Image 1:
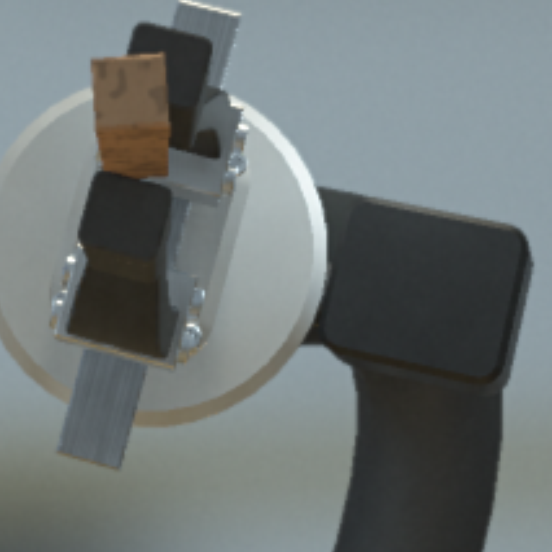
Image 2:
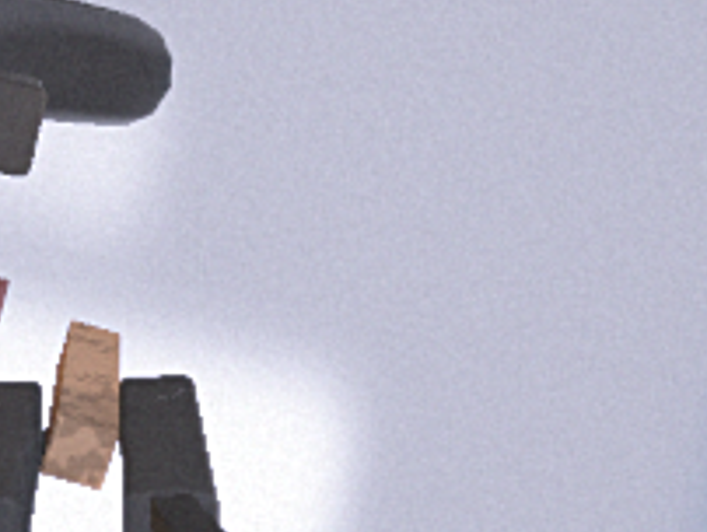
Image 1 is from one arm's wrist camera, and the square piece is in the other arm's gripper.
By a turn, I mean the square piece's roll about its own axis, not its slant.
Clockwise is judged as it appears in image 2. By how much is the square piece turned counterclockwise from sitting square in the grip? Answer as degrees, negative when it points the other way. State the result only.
-19

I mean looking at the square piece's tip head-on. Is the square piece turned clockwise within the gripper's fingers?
No

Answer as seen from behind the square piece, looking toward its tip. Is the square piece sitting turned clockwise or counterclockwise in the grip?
Clockwise
